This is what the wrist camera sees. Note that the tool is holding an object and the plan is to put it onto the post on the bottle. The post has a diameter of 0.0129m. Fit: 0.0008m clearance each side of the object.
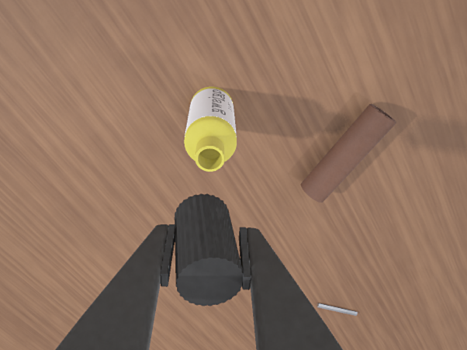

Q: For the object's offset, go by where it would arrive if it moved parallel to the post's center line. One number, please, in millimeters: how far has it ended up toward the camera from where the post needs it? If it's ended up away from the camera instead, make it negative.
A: +2 mm

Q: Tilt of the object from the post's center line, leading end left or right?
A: left

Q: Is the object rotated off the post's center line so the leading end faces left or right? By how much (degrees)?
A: left, 7°

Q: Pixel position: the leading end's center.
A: x=201, y=216

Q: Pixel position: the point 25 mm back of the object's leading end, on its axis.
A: x=209, y=274

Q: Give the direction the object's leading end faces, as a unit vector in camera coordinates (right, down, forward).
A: [-0.10, -0.47, 0.88]

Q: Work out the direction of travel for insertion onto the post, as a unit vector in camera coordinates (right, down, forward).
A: [0.02, -0.48, 0.88]

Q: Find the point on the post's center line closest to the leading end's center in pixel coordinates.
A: x=207, y=220

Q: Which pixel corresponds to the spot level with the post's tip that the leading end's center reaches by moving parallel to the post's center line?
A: x=205, y=155
